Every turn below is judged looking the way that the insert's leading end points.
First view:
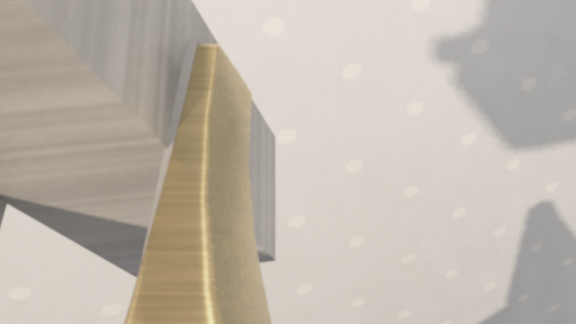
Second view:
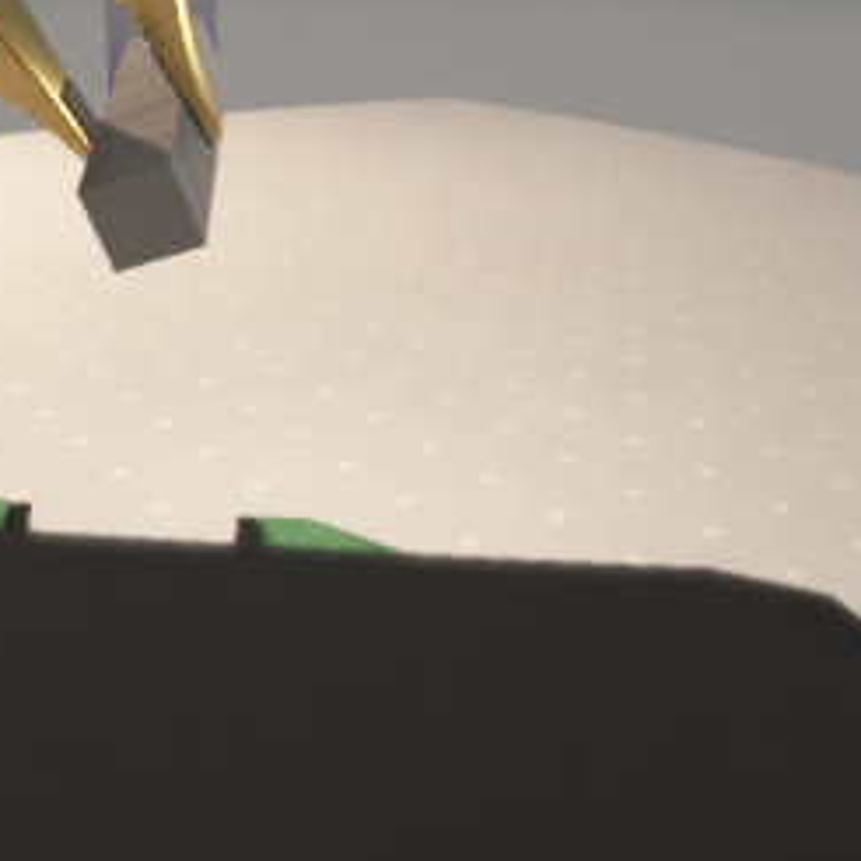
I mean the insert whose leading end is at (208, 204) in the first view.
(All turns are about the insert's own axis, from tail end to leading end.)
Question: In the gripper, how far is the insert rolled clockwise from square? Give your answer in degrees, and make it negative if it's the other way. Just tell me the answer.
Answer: -8
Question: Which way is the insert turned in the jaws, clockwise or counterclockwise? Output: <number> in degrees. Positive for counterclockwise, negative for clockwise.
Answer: 8
